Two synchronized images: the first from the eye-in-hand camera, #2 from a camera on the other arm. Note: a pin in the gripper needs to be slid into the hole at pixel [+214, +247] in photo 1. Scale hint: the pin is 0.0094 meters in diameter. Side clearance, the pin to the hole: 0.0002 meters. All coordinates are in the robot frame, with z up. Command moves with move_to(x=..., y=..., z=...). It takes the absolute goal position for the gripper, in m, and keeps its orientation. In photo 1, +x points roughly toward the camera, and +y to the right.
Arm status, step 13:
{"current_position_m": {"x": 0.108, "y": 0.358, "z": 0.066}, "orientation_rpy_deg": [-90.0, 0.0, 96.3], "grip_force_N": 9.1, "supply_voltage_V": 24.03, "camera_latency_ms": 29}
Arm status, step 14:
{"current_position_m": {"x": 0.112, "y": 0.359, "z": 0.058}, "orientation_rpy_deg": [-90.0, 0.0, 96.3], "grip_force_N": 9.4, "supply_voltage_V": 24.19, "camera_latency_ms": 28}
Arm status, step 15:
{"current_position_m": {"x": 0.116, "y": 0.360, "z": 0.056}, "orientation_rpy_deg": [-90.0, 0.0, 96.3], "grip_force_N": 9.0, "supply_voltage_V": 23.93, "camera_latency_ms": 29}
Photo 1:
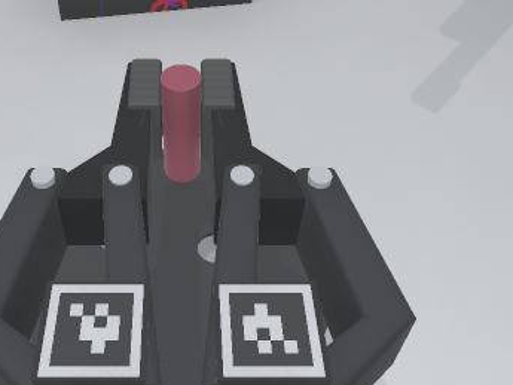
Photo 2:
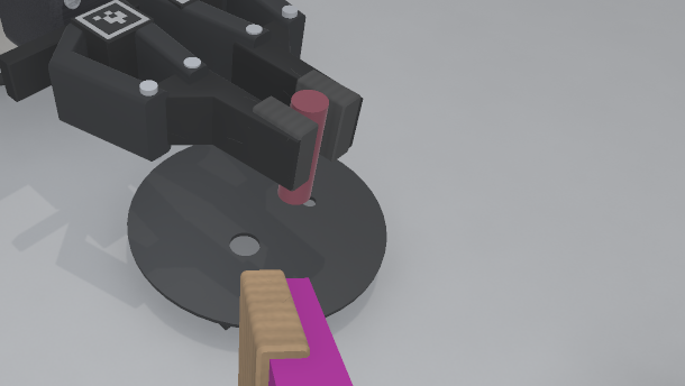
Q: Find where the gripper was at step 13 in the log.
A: {"x": 0.108, "y": 0.358, "z": 0.066}
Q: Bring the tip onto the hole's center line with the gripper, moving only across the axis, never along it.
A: move_to(x=0.124, y=0.370, z=0.056)
